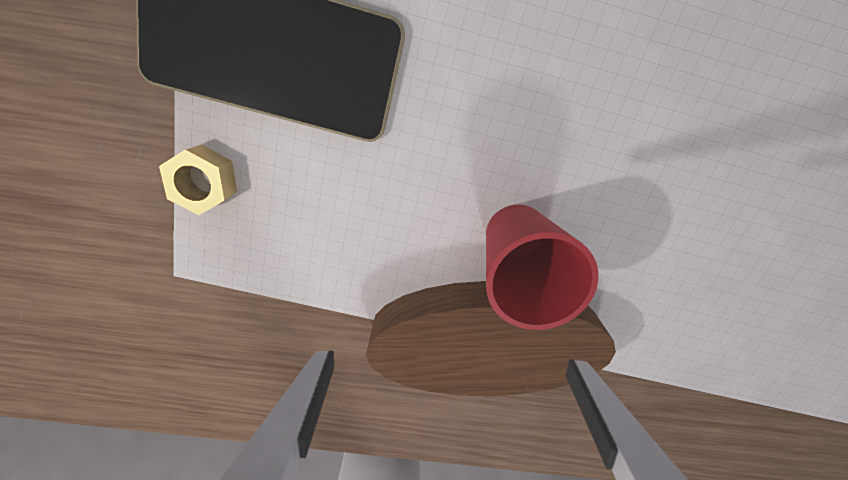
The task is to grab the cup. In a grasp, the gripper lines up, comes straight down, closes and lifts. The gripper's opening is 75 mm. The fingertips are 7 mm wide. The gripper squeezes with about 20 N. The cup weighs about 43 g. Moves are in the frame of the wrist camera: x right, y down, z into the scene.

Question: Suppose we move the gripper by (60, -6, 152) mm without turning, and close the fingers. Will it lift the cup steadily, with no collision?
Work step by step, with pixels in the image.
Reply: Open fingertips: (467, 286) and (574, 290)
Their height above the table: 31 mm
Way in: clear.
The fingers overlap it by 45 mm from their tips.
They only catch its edge, so the first finger pushes it aside.
Answer: No.
